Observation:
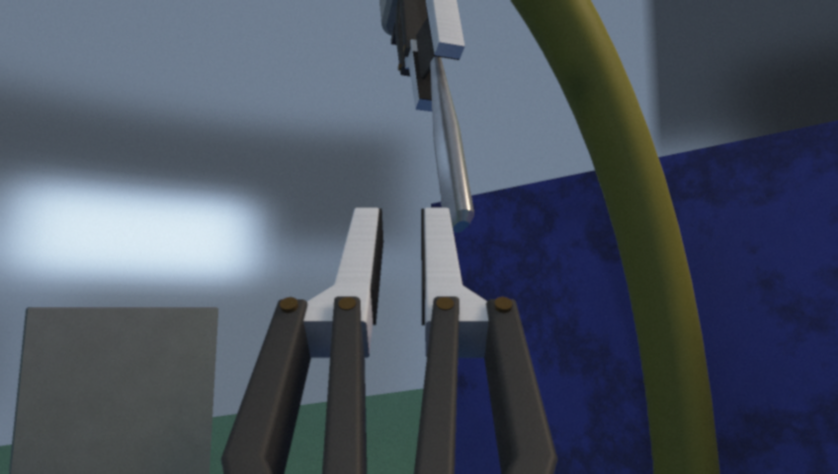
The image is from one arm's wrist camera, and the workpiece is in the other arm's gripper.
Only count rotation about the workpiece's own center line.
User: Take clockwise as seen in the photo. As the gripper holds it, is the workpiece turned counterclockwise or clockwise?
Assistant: Clockwise
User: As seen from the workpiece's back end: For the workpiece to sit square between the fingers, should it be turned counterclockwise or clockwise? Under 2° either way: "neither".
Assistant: Clockwise
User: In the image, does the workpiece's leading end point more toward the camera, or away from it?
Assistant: Toward
